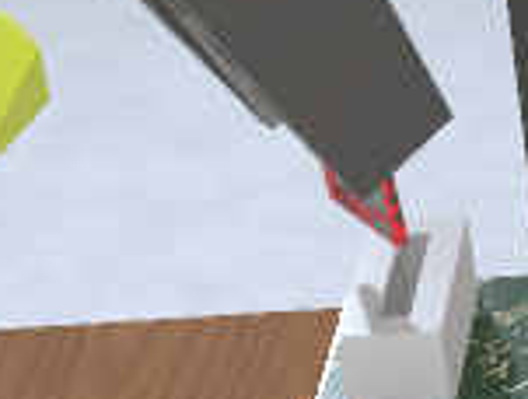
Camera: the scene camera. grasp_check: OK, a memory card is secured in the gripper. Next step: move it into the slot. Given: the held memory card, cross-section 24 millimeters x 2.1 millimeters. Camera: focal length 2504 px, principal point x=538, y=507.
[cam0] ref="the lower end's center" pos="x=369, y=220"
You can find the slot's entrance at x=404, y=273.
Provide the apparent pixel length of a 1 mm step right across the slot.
6.7

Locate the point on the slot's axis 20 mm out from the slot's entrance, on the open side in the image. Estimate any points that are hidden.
x=385, y=150

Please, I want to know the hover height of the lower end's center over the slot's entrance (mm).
8.3

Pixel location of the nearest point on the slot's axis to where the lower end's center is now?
x=396, y=223

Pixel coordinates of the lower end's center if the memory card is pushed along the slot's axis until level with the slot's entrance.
x=377, y=270

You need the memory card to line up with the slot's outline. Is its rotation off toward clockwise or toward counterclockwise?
It's off toward counterclockwise.

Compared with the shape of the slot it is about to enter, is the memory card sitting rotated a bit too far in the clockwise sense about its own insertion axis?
No

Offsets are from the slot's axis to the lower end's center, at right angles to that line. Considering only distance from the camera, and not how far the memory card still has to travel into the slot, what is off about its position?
It is too far from the camera

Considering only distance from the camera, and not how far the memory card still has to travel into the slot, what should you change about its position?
Move it closer to the camera

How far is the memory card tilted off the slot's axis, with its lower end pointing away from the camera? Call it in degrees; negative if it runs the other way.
-1

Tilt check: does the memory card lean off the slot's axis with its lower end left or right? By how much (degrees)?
4 deg right

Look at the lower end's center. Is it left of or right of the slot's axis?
left

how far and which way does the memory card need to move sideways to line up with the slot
4.0 mm right

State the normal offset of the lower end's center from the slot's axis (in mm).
4.6
